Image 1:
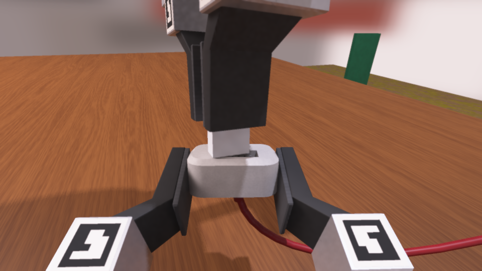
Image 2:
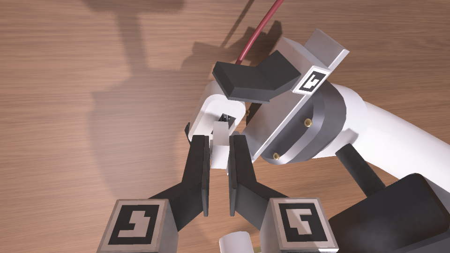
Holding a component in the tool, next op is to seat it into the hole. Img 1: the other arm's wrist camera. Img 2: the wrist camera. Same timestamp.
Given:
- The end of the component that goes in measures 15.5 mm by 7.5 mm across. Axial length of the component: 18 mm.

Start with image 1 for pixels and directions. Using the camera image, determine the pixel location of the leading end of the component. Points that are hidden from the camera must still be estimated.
[228, 152]
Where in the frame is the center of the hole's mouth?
[238, 153]
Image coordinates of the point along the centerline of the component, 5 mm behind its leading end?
[228, 141]
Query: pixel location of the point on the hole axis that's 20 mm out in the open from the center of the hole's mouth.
[239, 105]
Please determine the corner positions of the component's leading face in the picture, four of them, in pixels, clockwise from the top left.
[208, 152], [242, 147], [249, 153], [212, 158]
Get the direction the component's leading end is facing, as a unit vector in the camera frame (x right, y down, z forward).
[-0.01, 0.96, 0.28]
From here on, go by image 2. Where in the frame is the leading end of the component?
[219, 131]
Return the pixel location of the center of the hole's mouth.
[223, 126]
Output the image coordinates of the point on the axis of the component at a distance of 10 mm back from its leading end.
[219, 145]
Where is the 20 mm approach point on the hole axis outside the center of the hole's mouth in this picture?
[223, 154]
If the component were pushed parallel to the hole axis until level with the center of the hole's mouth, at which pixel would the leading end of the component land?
[219, 131]
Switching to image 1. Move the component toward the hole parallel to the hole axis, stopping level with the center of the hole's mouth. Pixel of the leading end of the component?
[228, 153]
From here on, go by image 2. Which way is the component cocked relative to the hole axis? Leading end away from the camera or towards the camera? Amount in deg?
0°
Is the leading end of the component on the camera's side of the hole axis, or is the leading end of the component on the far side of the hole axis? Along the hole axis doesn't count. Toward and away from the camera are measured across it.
far side
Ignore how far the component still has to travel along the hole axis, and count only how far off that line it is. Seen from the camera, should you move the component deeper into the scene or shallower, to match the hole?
Shallower
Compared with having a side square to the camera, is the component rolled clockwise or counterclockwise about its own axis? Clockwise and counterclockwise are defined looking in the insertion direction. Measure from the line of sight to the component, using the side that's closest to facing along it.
clockwise
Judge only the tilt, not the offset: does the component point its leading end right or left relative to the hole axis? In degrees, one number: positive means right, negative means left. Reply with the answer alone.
0
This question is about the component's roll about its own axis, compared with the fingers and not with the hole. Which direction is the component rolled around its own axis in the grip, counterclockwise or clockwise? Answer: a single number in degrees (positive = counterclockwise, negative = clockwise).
-5
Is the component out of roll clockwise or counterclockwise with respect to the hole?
counterclockwise
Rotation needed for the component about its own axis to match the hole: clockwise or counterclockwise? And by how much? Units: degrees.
20° clockwise
